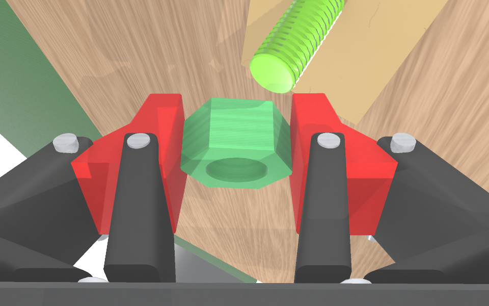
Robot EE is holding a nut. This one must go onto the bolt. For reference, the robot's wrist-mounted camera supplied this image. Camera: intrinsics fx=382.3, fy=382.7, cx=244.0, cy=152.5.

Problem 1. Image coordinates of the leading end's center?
(237, 124)

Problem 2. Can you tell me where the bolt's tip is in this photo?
(270, 75)

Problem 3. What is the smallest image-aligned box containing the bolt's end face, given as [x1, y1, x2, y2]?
[250, 56, 292, 93]

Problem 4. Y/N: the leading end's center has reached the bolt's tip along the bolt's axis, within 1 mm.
No

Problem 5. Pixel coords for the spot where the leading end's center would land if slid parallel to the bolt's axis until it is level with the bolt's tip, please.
(274, 70)

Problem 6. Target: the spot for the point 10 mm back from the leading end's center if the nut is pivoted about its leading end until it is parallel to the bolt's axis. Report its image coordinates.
(218, 152)

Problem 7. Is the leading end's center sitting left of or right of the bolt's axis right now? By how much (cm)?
0.00 cm

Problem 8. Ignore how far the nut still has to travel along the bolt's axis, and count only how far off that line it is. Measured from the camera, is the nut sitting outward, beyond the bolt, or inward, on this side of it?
Inward

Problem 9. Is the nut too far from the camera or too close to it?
Too close to the camera, by 3.1 mm.

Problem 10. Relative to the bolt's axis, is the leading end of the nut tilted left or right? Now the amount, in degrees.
29° left

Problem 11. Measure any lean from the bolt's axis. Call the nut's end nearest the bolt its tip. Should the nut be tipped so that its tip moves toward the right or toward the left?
Its tip should move toward the right.
